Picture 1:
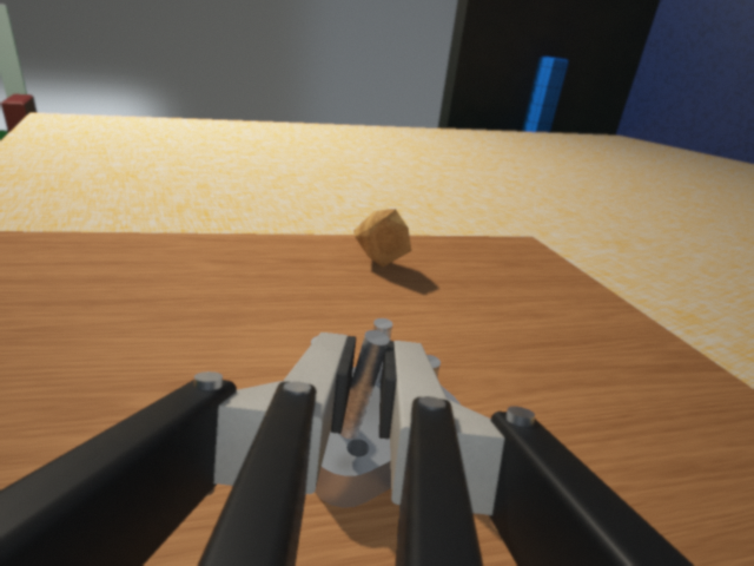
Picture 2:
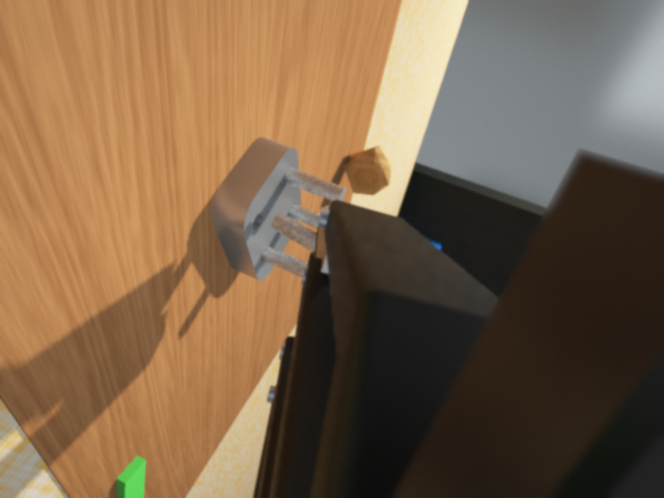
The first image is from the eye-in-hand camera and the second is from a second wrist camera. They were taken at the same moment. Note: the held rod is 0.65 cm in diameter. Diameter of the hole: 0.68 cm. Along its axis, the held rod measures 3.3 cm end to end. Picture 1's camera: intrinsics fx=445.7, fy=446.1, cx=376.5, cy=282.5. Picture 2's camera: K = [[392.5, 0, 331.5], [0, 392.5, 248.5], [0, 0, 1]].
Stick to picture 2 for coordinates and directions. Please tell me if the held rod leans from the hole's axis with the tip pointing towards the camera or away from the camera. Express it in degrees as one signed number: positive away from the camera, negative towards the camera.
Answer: -3
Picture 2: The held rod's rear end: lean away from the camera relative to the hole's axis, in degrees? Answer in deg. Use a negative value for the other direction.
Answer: 3
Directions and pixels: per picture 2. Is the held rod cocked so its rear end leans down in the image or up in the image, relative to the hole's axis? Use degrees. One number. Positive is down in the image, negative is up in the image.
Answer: 8
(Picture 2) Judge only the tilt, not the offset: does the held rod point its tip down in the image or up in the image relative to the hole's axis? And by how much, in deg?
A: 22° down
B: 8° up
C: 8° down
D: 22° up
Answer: B
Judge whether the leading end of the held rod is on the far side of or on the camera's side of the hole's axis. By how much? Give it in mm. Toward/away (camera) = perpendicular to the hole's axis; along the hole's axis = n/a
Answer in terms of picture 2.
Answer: 1.5 mm to the camera's side
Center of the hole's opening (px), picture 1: (358, 447)
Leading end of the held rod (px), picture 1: (348, 430)
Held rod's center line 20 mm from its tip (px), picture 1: (364, 377)
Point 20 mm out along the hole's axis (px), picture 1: (364, 395)
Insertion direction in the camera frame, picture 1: [-0.10, 0.89, 0.45]
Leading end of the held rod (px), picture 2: (276, 220)
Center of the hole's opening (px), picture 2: (257, 221)
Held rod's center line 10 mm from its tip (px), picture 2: (299, 233)
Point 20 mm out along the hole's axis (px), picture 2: (307, 241)
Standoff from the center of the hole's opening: 6.8 mm
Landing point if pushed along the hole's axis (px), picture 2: (259, 213)
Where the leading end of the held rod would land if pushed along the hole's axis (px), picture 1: (347, 447)
